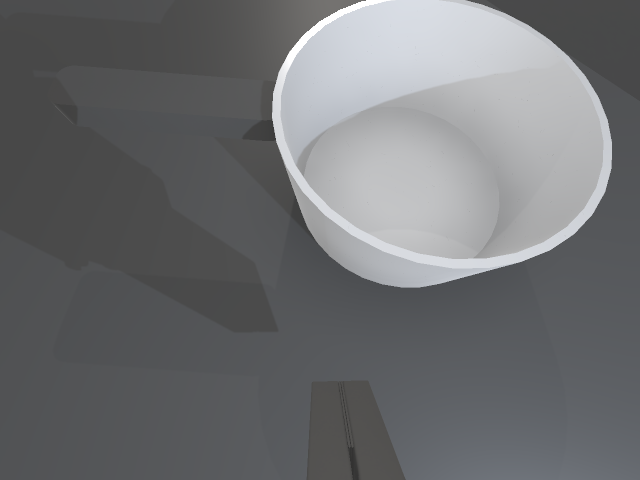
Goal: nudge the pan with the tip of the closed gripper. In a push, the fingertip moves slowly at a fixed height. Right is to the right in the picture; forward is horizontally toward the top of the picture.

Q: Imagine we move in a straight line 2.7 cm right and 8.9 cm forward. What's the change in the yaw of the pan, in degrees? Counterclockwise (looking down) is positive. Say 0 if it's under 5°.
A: 0

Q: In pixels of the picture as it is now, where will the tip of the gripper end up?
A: (393, 200)

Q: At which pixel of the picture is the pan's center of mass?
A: (402, 162)
